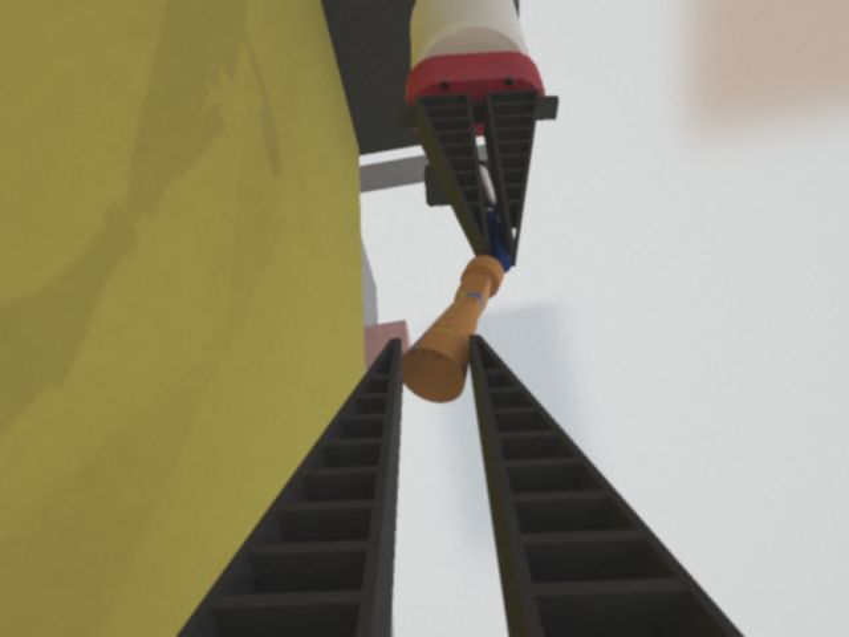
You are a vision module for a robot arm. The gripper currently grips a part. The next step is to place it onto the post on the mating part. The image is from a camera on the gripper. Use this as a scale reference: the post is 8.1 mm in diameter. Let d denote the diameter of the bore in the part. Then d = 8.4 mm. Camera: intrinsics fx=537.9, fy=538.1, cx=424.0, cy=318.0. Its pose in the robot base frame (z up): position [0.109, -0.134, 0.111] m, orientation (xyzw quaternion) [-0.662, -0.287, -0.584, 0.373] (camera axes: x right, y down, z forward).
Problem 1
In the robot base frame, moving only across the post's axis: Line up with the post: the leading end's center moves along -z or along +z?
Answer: +z
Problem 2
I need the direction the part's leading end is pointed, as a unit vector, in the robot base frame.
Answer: [0.03, 0.92, 0.39]
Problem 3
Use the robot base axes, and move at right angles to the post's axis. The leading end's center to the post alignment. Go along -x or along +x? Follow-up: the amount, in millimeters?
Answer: 0.2 mm +x
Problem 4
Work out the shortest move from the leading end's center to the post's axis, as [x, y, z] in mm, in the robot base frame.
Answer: [0.2, -0.3, 7.2]
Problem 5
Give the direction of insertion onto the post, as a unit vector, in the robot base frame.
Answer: [0.00, 1.00, 0.05]
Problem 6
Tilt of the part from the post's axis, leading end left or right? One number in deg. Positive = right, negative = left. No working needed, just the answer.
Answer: 20
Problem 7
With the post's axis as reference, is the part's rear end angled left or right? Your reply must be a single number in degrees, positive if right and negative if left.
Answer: -20
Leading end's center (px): (485, 272)
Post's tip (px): (501, 265)
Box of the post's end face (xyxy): [491, 256, 511, 274]
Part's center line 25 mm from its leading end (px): (467, 305)
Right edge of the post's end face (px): (511, 263)
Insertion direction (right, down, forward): [-0.01, -0.56, 0.83]
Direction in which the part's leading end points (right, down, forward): [0.34, -0.55, 0.76]
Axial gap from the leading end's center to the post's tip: 3.8 mm
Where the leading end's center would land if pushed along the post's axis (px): (484, 267)
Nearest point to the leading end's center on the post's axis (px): (503, 270)
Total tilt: 20°
